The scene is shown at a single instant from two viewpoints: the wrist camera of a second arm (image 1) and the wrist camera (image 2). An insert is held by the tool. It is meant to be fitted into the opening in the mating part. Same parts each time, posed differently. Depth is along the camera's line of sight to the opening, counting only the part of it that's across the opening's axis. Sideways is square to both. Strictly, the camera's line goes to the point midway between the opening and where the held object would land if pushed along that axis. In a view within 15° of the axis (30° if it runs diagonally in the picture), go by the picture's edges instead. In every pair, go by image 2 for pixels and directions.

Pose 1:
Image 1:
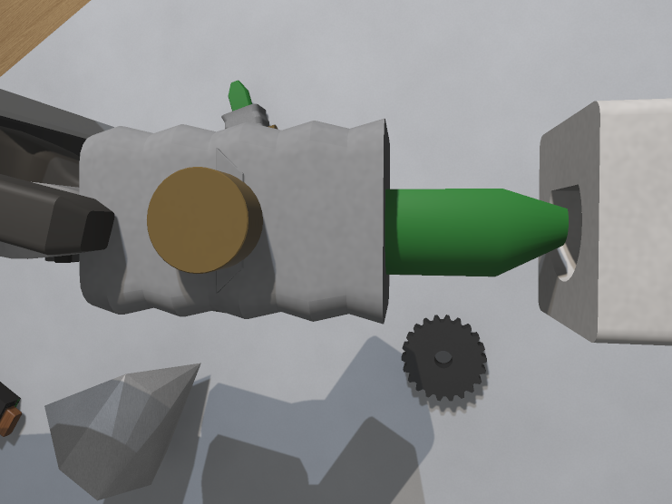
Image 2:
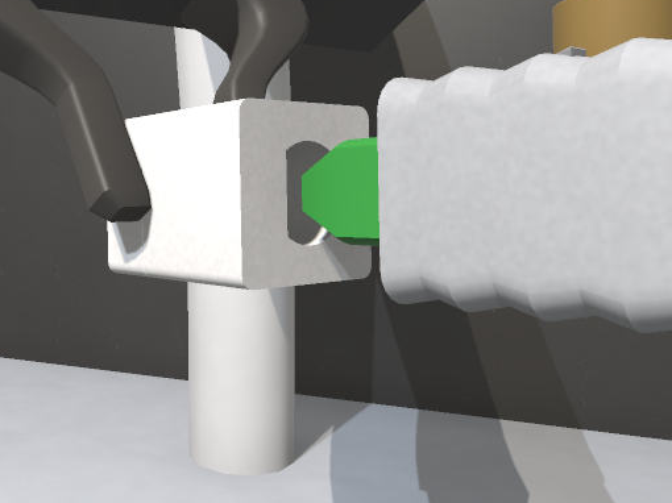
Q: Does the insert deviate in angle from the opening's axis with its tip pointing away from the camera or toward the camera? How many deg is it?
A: 0 degrees

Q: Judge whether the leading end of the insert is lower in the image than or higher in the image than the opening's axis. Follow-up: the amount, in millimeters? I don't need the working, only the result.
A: 0.0 mm

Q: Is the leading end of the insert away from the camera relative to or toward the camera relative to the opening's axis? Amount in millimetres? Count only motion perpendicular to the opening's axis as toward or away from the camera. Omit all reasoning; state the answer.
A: 0.0 mm

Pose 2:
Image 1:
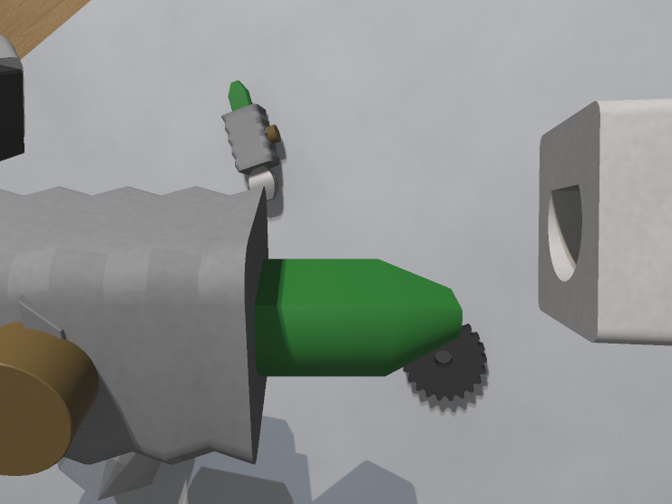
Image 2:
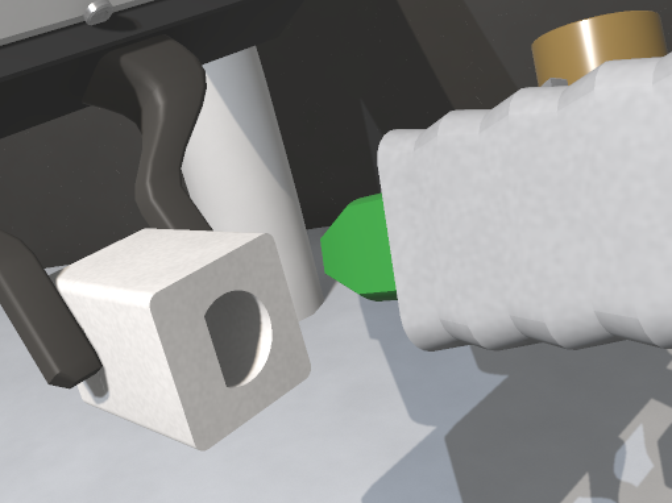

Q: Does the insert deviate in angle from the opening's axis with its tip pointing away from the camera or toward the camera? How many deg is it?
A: 5 degrees away

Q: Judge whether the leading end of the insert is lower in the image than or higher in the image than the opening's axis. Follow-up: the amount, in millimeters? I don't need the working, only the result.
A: 11.3 mm higher

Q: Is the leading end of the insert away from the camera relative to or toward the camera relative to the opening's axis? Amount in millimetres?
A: 2.8 mm away

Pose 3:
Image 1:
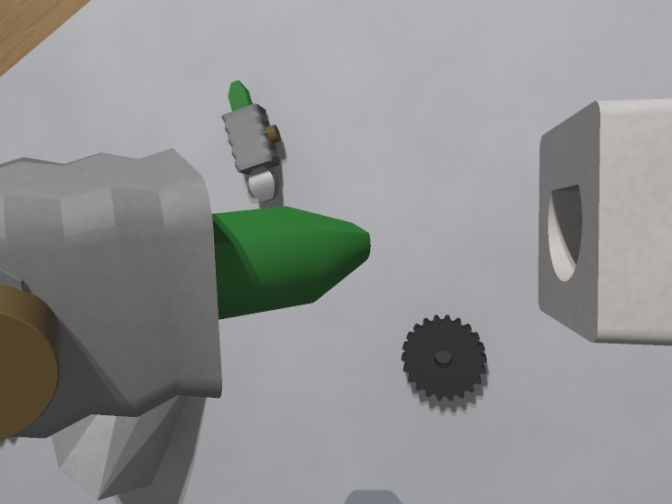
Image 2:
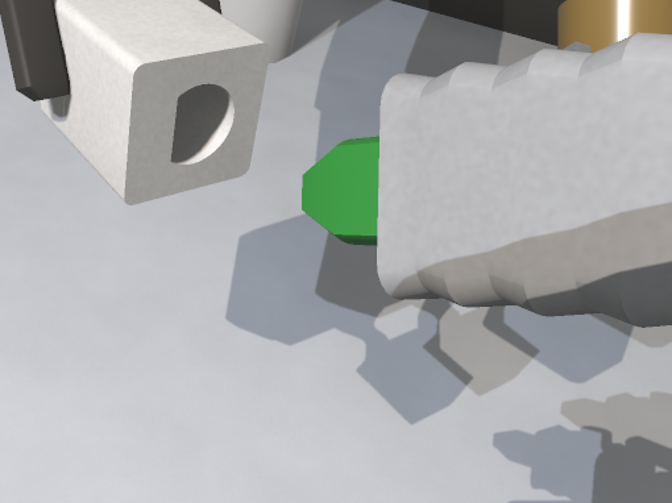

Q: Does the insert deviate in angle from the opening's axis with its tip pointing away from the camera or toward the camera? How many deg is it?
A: 17 degrees away

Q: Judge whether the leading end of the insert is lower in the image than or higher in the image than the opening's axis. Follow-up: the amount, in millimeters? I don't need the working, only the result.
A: 2.4 mm higher

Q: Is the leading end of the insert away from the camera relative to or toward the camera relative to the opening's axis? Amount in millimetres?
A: 0.4 mm away
